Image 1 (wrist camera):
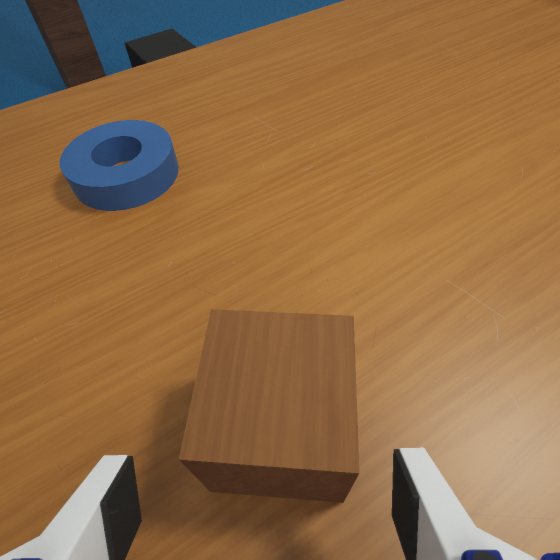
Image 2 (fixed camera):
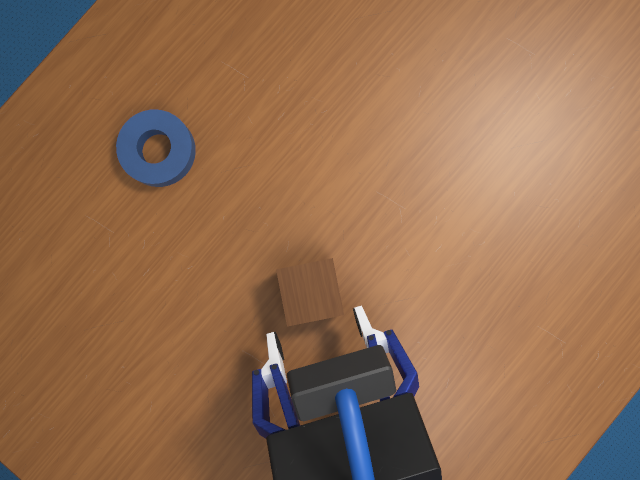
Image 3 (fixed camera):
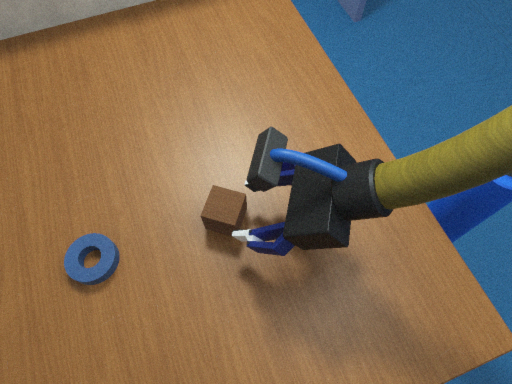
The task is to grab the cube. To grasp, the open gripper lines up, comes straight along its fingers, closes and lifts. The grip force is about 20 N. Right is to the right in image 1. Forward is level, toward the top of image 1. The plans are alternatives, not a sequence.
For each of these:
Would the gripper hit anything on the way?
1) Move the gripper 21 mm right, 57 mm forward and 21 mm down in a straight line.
Yes
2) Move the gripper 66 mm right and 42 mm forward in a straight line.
Yes
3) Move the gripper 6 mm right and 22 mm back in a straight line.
No
